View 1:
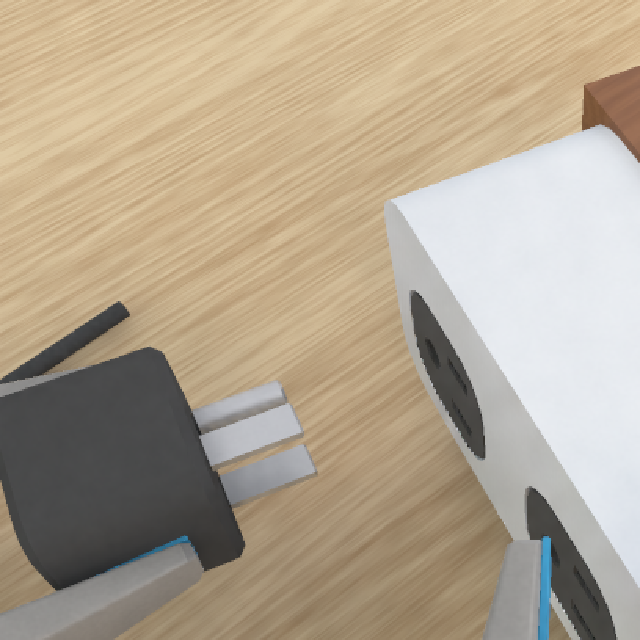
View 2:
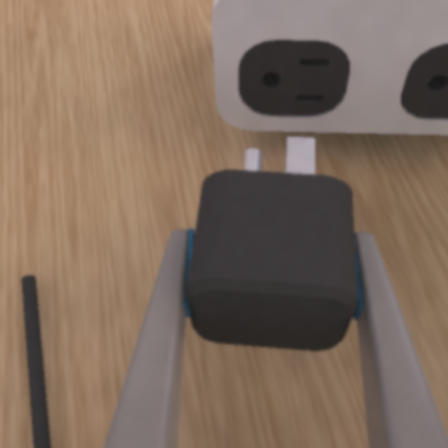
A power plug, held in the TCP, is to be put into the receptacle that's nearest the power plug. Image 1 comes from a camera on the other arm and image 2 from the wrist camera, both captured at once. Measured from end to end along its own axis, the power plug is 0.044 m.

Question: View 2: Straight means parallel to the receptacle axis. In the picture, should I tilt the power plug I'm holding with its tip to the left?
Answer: Yes
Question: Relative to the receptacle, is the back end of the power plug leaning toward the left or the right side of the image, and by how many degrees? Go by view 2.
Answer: Toward the left side, 2 degrees
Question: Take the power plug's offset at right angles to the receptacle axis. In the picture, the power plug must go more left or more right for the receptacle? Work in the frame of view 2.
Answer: More right
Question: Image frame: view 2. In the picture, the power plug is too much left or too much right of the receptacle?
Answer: Too much left
